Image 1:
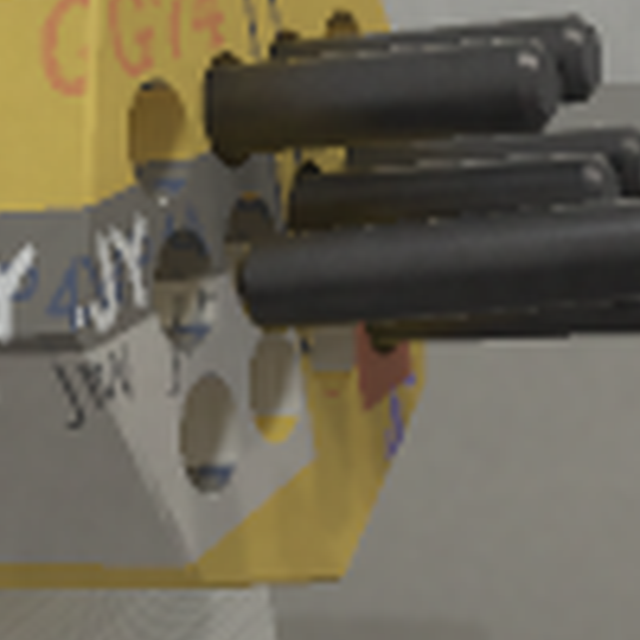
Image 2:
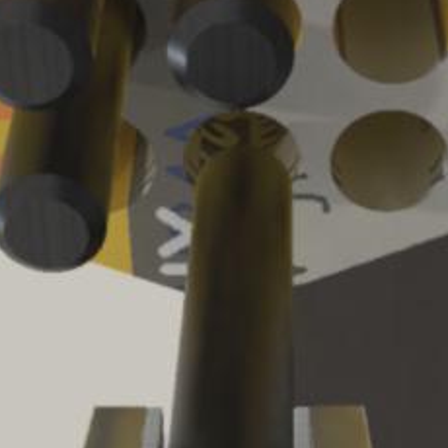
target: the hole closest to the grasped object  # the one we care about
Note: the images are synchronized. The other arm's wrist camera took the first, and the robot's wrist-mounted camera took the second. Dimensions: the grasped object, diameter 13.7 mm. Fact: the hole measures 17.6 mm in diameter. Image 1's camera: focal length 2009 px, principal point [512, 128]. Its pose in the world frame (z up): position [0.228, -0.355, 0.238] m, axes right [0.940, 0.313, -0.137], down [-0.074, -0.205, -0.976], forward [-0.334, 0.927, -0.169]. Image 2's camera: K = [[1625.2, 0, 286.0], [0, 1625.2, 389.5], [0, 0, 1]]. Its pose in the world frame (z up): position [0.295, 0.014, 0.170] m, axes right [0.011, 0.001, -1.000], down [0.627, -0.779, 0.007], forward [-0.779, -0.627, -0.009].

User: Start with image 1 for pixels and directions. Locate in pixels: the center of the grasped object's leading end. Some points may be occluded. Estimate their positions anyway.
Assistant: [249, 285]
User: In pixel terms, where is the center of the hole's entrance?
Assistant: [185, 289]
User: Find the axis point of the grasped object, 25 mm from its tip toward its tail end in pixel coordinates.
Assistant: [418, 269]
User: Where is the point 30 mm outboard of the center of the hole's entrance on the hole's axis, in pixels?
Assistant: [378, 280]
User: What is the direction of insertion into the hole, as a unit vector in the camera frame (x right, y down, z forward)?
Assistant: [-0.94, 0.07, 0.34]
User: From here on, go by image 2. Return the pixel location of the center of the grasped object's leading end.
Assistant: [244, 183]
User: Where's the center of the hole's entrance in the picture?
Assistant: [242, 162]
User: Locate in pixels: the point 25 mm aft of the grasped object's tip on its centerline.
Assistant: [240, 266]
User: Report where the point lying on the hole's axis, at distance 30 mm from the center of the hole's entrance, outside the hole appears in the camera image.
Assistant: [240, 281]
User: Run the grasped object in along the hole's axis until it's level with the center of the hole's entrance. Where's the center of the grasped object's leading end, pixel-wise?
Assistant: [245, 150]
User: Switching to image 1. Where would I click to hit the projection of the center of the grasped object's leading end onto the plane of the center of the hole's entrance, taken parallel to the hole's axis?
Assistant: [192, 288]
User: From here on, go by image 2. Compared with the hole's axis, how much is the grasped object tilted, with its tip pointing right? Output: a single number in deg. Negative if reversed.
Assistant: 1
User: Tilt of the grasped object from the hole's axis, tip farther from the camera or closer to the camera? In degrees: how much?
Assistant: 7 degrees farther
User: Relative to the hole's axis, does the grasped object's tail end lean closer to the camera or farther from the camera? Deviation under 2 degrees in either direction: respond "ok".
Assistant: Closer
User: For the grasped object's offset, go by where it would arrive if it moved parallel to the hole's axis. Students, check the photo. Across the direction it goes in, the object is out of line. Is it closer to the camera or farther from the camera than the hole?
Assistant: Closer
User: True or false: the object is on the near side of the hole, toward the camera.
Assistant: True
